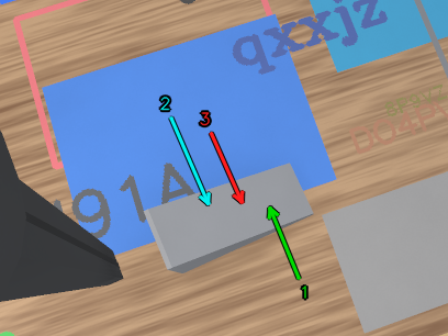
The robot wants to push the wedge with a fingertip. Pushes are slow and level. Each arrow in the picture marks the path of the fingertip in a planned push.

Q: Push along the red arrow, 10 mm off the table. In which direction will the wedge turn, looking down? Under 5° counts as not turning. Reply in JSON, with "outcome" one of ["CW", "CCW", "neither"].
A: {"outcome": "CW"}
